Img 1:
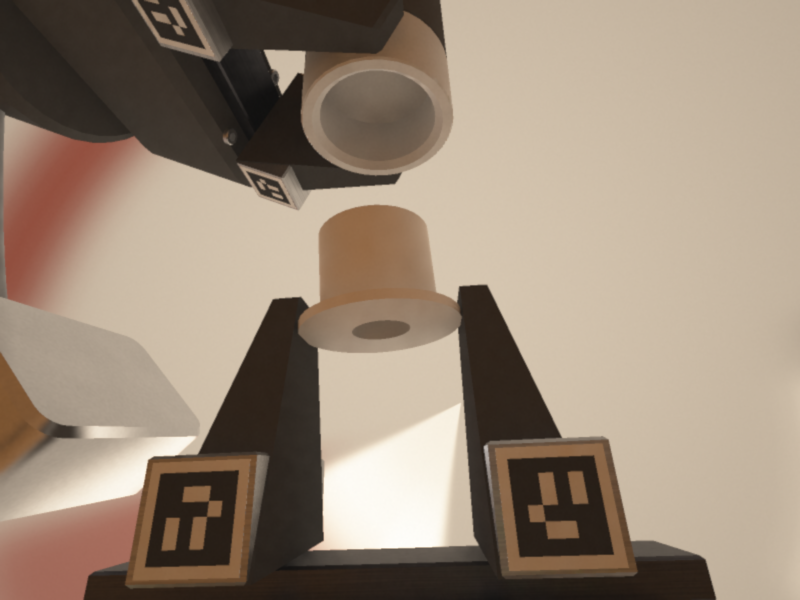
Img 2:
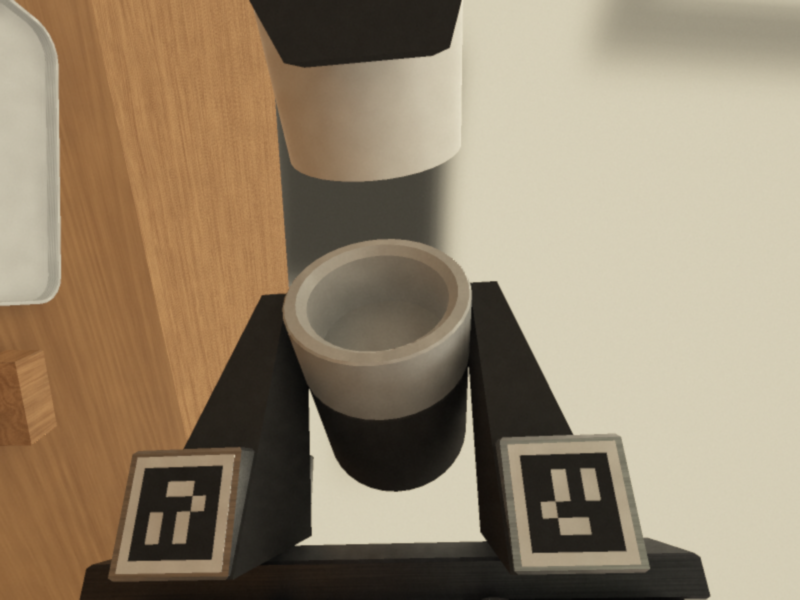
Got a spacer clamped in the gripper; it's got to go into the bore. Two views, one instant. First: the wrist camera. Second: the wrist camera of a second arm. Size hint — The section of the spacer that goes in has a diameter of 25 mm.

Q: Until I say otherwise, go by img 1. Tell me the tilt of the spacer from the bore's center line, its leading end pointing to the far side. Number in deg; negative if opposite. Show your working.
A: If it were straight, the spacer would be seen about 59° from end-on
It's seen about 59° from end-on
Its tail end leans 59 - 59 = 0°
So: 0
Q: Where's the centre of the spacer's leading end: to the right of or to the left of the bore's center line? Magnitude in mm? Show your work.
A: Leading end at (373,237), bore at (378,126)
Gap along the axis ≈ 29.4 mm
Pushed straight in, it lands at (372,137)
Its miss has a component of 6.2 px left
Scale that way ≈ 3.97 px/mm
Offset = 6.2 / 3.97 = 1.6 mm
So: left, 1.6 mm
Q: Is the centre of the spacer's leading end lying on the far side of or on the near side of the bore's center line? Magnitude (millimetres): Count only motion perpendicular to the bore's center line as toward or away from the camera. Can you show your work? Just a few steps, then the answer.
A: Img 1: leading end at (373,237), bore at (378,126)
Img 2: leading end at (375,147), bore at (376,290)
Let g be the gap along the axis, d the offset away from img 1's camera, and s the offset to the right in img 1
s ≈ -1.6 mm
In img 1 it looks 23.4 mm out along the axis: 0.71 g + 0.71 d + 0.01 s = 23.4
In img 2 it looks 3.2 mm across the axis (right is positive): 0.96 d + 0.27 s = 3.2
Solving: g = 29.2 mm, d = 3.8 mm
So: far side, 3.8 mm
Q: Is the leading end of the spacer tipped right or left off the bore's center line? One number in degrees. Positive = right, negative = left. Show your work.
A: Leading end at (373,237)
20 mm back along its center line: (380,318)
If it were straight, that would be at (374,319)
The difference has a component of 5.5 px right
At about 4.74 px/mm, that's 5.5 / 4.74 = 1.2 mm
Its tail end leans asin(1.2 / 20) = 3° that way, so its leading end points left
So: -3
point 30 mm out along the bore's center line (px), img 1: (380,230)
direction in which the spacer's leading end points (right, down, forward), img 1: [-0.10, -0.92, 0.38]
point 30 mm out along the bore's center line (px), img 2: (352,140)
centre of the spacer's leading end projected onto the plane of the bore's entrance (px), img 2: (393,296)
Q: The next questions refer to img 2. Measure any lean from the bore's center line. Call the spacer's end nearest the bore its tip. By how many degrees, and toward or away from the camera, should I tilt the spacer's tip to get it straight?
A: 3 degrees, away from the camera.
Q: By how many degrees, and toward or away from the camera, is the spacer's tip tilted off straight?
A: 3 degrees, toward the camera.
